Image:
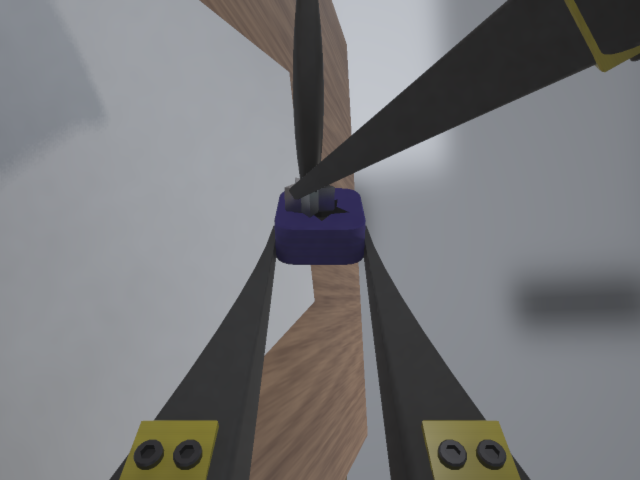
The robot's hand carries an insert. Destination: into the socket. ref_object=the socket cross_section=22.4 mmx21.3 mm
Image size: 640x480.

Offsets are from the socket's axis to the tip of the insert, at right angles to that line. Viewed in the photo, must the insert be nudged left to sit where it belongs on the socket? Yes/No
No

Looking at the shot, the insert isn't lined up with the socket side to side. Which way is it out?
Left
